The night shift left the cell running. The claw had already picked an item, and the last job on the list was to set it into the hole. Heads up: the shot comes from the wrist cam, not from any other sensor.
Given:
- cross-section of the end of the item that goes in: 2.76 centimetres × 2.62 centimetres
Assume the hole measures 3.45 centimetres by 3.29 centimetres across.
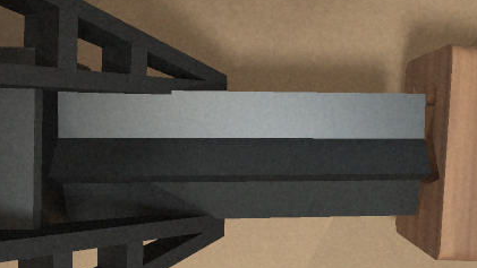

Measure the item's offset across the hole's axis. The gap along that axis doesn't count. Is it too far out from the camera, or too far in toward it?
Too far in toward the camera, 6 mm.

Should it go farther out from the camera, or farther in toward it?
Farther out from the camera, 6 mm.

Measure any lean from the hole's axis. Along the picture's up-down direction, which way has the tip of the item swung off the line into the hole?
Upward
